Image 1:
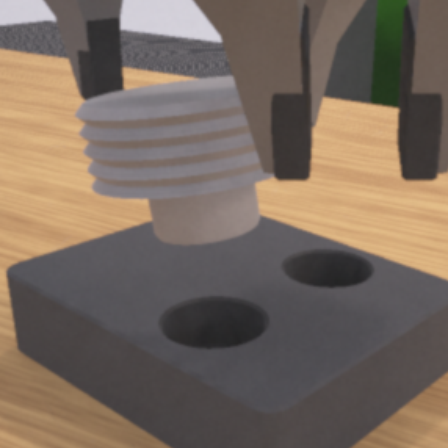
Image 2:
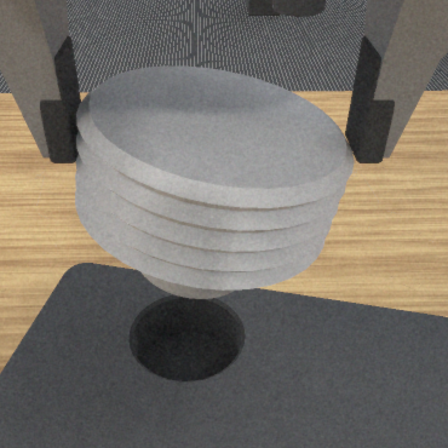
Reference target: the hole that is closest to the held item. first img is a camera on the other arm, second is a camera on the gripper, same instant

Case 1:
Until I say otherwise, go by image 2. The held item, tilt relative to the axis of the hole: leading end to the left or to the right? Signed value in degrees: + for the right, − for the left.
-9.5

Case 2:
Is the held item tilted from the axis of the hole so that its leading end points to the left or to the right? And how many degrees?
left, 9.5°

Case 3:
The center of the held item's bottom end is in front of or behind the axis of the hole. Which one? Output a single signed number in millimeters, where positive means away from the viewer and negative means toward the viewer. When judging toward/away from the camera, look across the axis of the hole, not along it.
-1

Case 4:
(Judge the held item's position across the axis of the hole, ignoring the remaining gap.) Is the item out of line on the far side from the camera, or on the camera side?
On the camera side, 1 mm.

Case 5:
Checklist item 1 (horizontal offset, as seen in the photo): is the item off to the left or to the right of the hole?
Right

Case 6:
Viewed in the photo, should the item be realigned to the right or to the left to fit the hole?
Left
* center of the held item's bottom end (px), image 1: [208, 227]
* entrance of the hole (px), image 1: [214, 320]
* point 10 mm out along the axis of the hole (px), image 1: [213, 291]
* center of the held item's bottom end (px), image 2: [192, 258]
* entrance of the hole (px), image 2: [187, 333]
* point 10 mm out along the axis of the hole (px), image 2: [186, 309]
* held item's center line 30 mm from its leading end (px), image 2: [213, 153]
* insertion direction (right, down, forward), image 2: [0.00, 0.78, 0.62]
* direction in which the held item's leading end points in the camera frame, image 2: [-0.16, 0.78, 0.61]
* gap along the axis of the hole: 29 mm
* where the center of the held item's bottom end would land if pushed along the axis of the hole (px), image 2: [194, 336]
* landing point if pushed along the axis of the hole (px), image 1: [210, 317]
